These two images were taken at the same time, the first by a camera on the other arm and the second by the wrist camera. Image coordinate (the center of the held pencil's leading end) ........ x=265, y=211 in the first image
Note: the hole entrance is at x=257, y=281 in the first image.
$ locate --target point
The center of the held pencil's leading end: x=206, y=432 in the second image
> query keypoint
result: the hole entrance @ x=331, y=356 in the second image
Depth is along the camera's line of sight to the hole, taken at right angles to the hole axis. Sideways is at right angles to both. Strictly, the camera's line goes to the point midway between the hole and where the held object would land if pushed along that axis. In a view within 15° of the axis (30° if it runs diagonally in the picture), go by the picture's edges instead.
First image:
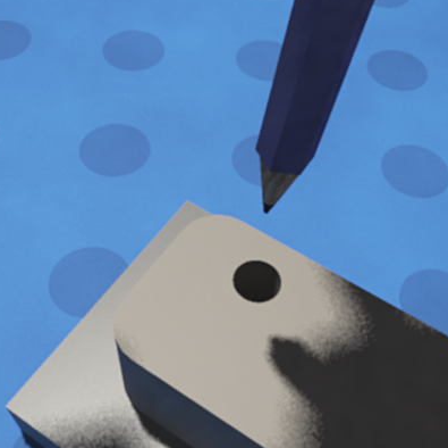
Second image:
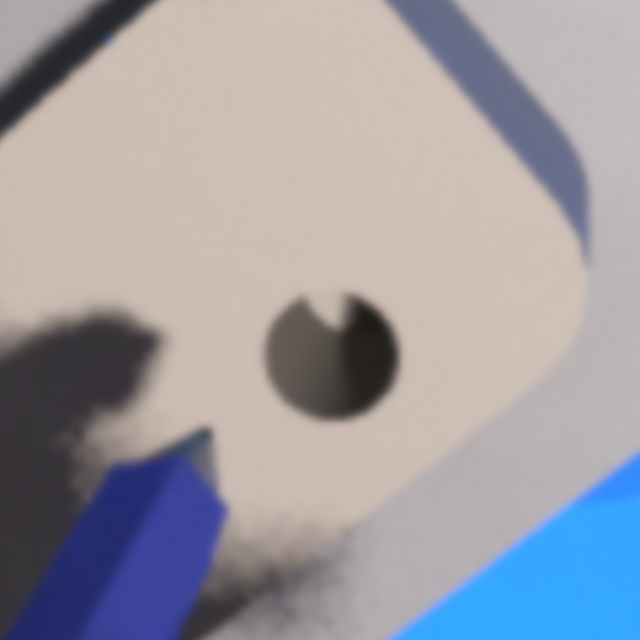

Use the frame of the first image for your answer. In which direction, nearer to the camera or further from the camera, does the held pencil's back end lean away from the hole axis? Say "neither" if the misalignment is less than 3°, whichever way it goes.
neither

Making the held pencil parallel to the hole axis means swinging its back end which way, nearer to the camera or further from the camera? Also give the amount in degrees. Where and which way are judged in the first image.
further, 1.0°

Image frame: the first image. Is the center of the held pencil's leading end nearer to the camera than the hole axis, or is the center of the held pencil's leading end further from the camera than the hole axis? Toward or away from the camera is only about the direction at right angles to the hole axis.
nearer

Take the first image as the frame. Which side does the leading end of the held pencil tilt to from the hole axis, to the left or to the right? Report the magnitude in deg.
left, 4.1°

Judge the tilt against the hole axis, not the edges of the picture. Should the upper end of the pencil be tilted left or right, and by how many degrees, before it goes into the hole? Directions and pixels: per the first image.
Left, 4.1 degrees

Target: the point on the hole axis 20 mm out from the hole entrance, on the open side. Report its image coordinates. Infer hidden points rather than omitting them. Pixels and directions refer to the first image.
x=267, y=231

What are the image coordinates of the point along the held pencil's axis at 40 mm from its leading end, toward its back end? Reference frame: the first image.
x=323, y=32

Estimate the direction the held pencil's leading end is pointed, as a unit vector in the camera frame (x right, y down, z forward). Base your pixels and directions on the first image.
[-0.13, 0.55, 0.83]

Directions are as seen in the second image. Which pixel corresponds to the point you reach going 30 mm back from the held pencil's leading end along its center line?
x=114, y=600

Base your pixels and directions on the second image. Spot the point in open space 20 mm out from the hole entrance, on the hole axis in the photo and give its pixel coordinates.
x=306, y=425

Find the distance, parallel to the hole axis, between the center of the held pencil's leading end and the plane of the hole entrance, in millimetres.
35.5 mm

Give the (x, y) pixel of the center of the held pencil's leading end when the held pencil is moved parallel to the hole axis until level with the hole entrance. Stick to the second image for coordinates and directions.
x=265, y=307

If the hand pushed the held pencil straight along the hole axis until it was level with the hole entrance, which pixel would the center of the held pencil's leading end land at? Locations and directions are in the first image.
x=247, y=305
